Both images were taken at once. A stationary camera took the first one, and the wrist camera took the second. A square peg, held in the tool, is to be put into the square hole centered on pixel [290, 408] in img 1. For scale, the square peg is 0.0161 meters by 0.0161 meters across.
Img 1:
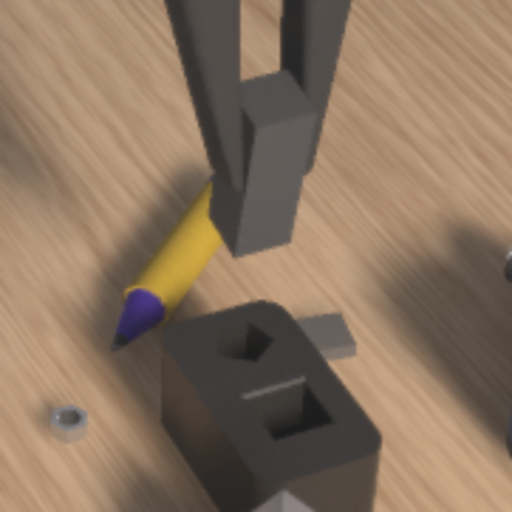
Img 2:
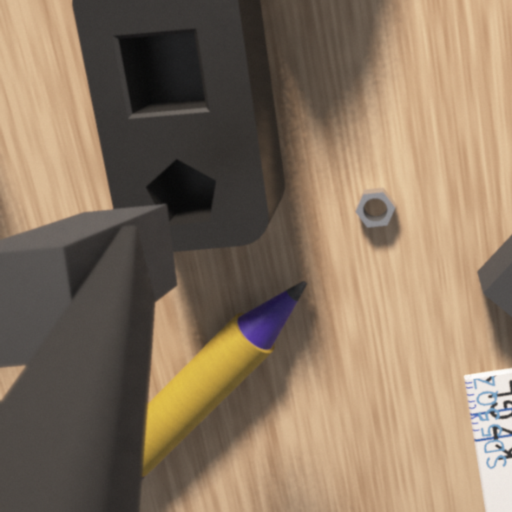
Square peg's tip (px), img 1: (248, 229)
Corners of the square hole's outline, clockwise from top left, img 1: (245, 396), (304, 379), (335, 419), (275, 438)
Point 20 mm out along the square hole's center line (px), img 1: (294, 349)
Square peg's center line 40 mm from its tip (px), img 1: (269, 113)
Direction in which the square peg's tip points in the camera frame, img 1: [-0.06, 0.57, 0.82]
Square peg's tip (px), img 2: (131, 248)
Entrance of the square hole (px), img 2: (161, 74)
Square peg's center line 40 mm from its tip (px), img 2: (30, 300)
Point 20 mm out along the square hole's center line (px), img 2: (133, 86)
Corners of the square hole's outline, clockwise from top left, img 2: (116, 39), (193, 32), (205, 108), (131, 114)
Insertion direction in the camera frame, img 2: [-0.03, -0.28, 0.96]
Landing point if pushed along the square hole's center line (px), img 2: (181, 196)
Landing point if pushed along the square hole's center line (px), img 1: (242, 340)

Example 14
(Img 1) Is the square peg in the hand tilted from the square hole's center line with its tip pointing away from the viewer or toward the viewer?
Away

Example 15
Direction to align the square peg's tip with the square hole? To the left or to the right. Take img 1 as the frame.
Right

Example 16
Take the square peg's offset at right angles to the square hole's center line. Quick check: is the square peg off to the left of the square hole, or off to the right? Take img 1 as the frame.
It's off to the left.

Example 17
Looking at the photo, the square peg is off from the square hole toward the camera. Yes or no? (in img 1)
No

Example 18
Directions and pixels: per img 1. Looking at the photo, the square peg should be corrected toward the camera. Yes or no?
Yes

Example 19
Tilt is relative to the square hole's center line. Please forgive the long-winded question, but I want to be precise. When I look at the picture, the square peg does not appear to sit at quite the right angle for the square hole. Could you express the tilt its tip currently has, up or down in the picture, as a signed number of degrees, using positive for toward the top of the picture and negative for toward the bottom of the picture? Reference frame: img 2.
-9.0°

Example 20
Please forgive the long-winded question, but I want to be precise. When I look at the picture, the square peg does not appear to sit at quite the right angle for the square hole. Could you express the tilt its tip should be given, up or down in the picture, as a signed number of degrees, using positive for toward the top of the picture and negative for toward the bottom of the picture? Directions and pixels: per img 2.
+9.0°
